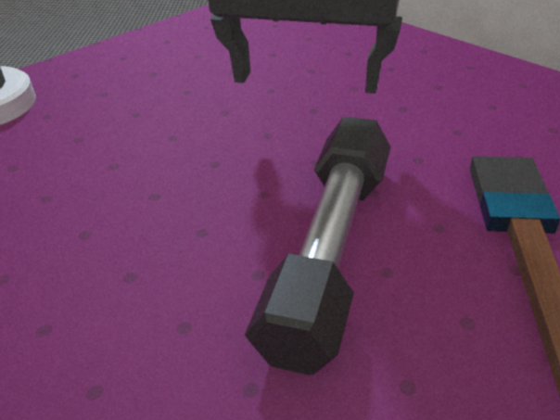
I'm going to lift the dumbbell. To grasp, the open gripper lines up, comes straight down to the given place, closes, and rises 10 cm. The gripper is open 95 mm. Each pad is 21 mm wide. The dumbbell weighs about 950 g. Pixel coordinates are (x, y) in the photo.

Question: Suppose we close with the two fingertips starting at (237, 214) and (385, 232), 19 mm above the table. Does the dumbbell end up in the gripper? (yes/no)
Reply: yes
